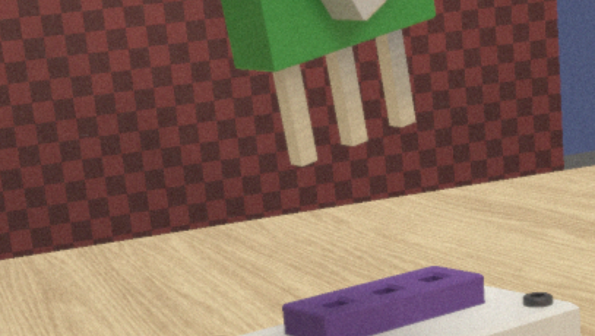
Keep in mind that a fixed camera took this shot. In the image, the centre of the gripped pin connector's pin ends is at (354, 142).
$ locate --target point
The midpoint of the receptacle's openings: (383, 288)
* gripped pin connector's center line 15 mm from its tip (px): (341, 65)
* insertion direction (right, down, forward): [0.11, 0.97, 0.21]
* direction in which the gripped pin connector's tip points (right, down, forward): [0.21, 0.91, 0.36]
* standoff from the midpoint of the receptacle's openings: 29.8 mm

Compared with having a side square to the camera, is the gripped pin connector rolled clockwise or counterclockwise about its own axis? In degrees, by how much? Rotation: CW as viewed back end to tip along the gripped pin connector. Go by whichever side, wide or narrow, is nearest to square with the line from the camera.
35.5° counterclockwise

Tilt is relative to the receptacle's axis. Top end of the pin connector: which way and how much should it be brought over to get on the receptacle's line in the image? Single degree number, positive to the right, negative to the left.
4.8°

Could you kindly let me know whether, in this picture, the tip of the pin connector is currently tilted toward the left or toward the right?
The tip is tilted toward the right.

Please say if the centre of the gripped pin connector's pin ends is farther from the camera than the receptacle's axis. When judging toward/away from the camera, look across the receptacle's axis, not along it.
no

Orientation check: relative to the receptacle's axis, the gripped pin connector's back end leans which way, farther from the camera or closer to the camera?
closer

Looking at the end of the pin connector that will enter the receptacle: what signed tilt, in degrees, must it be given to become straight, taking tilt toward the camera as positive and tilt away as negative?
9.5°
